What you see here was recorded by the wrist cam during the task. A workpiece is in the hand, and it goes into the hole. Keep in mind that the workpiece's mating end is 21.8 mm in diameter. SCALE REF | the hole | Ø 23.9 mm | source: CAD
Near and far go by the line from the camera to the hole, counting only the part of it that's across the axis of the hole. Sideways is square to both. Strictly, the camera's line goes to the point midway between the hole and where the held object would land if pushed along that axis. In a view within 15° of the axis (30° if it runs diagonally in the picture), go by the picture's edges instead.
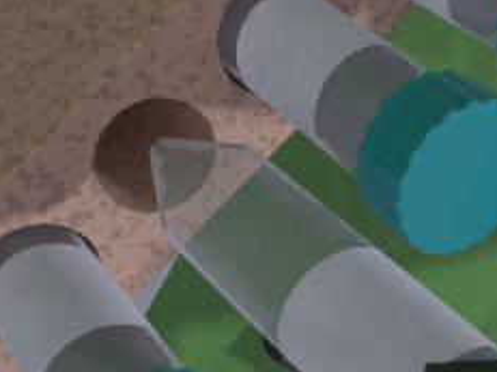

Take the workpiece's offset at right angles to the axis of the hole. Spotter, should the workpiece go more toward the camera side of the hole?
No

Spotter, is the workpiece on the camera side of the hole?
Yes

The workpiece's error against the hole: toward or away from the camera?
Toward

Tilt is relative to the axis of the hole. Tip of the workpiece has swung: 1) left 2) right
1

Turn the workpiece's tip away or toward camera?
away
